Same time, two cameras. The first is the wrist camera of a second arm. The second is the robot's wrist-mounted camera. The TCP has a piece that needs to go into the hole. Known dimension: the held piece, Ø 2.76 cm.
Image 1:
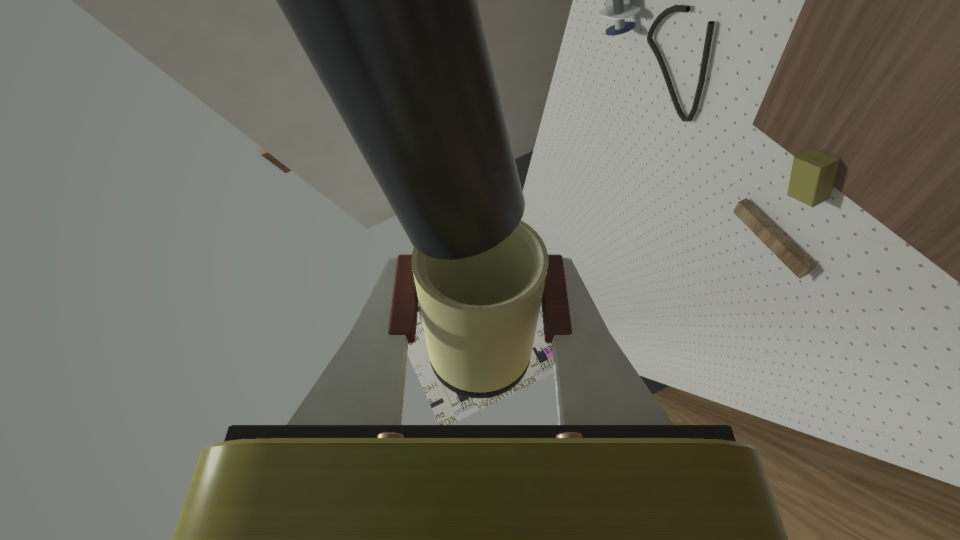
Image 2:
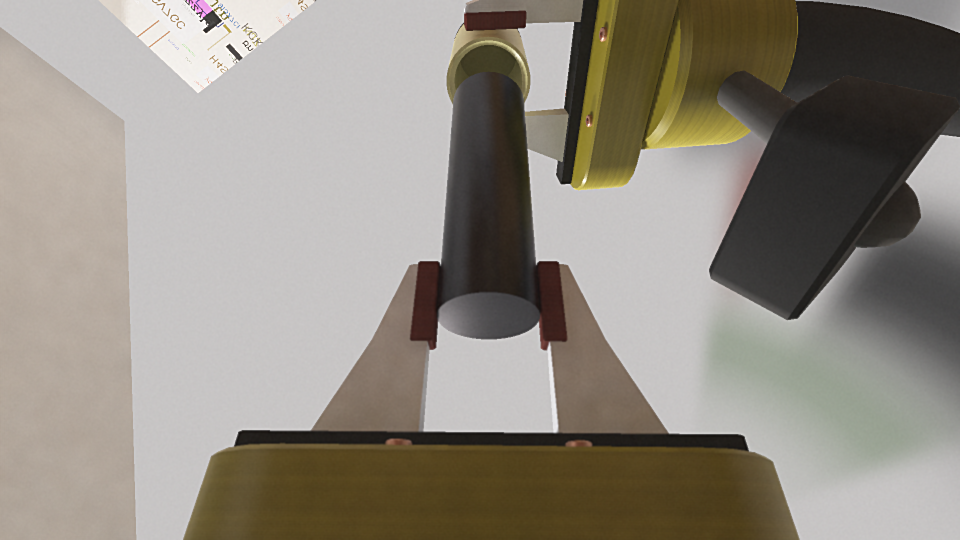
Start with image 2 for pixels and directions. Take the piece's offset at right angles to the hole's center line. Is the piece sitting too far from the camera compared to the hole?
Yes

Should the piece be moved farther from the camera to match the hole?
No

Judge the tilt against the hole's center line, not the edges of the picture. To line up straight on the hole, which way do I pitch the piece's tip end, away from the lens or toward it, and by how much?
Away from the lens, 14.9°

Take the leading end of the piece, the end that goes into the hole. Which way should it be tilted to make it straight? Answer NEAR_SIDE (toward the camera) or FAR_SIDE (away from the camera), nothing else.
FAR_SIDE
